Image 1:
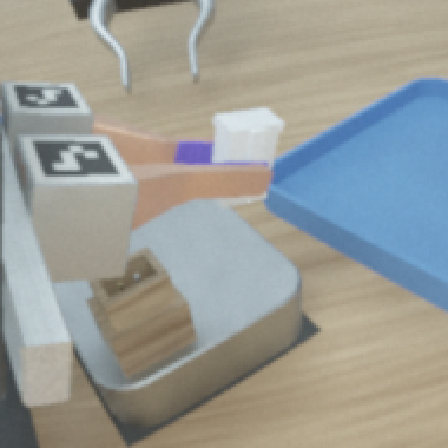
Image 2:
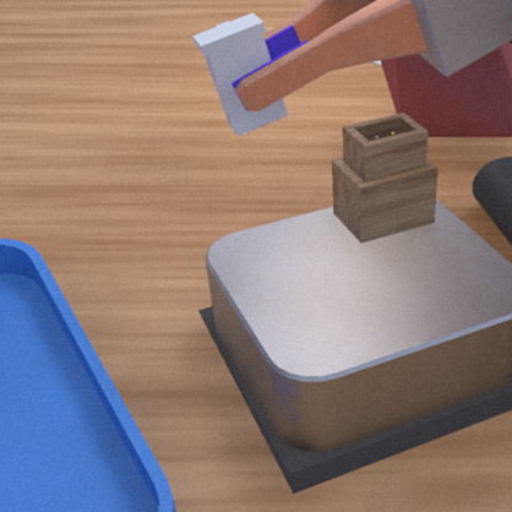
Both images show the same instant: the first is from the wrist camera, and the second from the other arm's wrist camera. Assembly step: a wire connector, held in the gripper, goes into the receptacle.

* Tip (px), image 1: (236, 196)
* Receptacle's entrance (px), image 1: (126, 275)
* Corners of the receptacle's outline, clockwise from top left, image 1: (96, 277), (143, 254), (158, 273), (109, 298)
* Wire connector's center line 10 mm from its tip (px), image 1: (242, 158)
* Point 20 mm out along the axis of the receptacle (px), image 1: (105, 206)
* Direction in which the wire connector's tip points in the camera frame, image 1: [-0.15, 0.84, 0.52]
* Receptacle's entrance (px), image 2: (385, 128)
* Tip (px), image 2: (258, 121)
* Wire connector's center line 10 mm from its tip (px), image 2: (243, 76)
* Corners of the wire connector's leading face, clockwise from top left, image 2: (229, 125), (278, 105), (288, 116), (237, 137)
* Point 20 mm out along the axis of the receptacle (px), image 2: (386, 40)
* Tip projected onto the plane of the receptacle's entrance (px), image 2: (261, 155)
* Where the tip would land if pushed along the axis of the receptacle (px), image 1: (239, 221)
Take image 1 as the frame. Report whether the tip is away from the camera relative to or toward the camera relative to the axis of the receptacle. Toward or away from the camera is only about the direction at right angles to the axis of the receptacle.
Away
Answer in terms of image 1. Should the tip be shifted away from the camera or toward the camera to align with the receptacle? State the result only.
Toward
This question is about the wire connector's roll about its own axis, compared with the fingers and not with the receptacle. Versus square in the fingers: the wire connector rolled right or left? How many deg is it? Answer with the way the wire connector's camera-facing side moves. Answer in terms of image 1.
2° right
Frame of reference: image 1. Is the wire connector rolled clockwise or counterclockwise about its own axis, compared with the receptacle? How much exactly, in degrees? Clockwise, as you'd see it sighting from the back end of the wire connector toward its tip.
4° clockwise
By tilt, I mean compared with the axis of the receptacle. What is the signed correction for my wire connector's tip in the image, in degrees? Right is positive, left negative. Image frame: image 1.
13°
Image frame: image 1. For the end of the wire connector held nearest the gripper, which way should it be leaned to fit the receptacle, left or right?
left
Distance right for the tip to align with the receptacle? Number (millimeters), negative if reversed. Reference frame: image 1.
-27.9
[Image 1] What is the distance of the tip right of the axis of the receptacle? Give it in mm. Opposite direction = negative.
27.9
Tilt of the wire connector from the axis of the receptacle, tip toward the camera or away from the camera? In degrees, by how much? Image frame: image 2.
1° away
